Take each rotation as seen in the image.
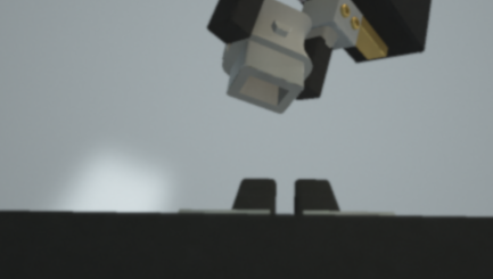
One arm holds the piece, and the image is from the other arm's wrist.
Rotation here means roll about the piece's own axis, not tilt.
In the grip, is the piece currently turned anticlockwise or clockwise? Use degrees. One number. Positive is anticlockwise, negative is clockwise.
+25
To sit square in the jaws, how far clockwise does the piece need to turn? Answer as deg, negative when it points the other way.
+25
